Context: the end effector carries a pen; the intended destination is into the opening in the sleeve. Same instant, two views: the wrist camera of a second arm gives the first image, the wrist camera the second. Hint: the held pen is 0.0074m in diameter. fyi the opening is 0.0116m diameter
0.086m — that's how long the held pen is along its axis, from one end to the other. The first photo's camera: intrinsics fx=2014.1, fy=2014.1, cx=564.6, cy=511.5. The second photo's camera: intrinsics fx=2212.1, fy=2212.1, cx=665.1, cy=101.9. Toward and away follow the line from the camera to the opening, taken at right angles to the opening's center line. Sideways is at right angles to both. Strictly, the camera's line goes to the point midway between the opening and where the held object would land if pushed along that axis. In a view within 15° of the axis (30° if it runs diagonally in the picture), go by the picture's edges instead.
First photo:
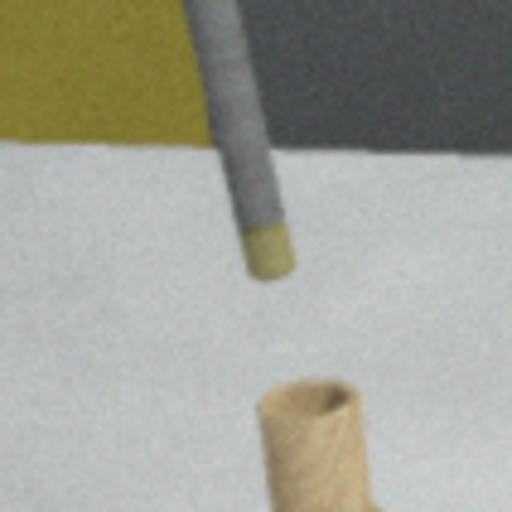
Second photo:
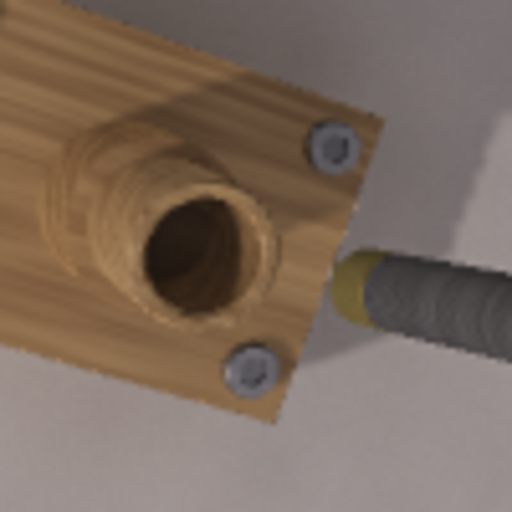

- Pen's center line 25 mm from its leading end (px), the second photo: x=480, y=311
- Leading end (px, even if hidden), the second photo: x=361, y=285
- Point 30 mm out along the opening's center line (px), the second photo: x=289, y=309
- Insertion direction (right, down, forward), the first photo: [0.05, 0.88, 0.47]
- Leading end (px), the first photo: x=273, y=275
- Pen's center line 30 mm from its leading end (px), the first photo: x=226, y=75
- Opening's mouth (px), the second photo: x=205, y=256
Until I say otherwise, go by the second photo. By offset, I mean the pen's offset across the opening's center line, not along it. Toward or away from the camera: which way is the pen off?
Away from the camera
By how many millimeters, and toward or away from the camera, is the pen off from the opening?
10.1 mm away from the camera.
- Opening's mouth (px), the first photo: x=308, y=398
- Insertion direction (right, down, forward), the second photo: [-0.43, -0.09, 0.90]
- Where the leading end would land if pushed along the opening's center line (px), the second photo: x=314, y=260
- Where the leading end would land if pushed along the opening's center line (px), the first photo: x=285, y=371
